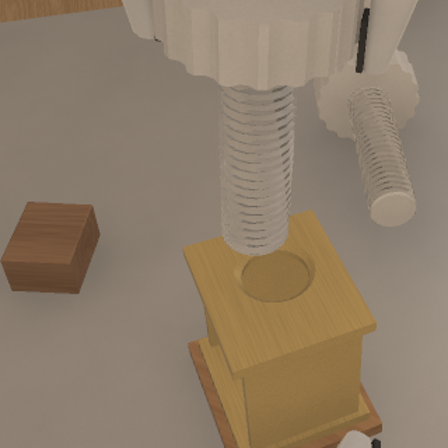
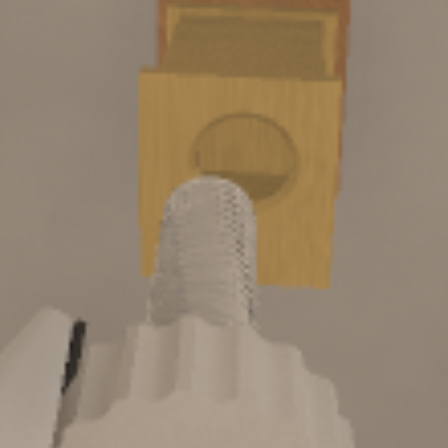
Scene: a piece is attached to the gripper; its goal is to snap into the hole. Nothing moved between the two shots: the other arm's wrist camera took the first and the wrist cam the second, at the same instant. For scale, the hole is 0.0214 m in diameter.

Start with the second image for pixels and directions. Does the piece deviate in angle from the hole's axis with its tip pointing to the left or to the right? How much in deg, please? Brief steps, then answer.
Tip at x=208, y=216
50 mm back along its center line: x=199, y=363
If it were straight, that would be at x=182, y=354
The difference has a component of 18.2 px to the right
At about 5.92 px/mm, that's 18.2 / 5.92 = 3.1 mm
Its rear end leans asin(3.1 / 50) = 4° that way, so its tip points to the left
Final answer: 4 degrees left

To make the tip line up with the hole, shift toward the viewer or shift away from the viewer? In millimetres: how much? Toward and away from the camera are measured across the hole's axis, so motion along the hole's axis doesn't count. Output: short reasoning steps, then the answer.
The second image: tip at x=208, y=216, hole at x=243, y=164
The first image: tip at x=255, y=232, hole at x=275, y=270
Let g be the gap along the axis, d the offset away from the second image's camera, and s the offset to the right in the second image
s ≈ -5.7 mm
In the second image it looks 11.7 mm out along the axis: 0.43 g + 0.9 d + 0.02 s = 11.7
In the first image it looks 11.7 mm out along the axis: 0.65 g - 0.74 d + 0.14 s = 11.7
Solving: g = 22.1 mm, d = 2.6 mm
Final answer: 2.6 mm toward

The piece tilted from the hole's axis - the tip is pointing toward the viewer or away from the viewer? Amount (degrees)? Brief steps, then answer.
Tip at x=208, y=216
50 mm back along its center line: x=199, y=363
If it were straight, that would be at x=182, y=354
The difference has a component of 6.7 px away from the viewer
At about 5.03 px/mm, that's 6.7 / 5.03 = 1.3 mm
Its rear end leans asin(1.3 / 50) = 1° that way, so its tip points toward the viewer
Final answer: 1 degree toward

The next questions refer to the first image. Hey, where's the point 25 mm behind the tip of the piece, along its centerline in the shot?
x=256, y=170

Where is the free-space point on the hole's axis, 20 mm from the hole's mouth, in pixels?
x=272, y=227

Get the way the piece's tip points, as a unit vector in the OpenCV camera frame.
[-0.11, 0.72, 0.68]

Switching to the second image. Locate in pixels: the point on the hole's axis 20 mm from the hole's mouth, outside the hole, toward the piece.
x=238, y=204

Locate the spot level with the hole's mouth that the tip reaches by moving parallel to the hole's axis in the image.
x=217, y=170

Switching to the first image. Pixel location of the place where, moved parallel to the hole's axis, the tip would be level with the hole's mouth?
x=259, y=281

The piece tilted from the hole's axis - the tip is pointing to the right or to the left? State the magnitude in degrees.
4 degrees left

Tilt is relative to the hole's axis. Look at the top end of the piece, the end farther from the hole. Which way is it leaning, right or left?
Right
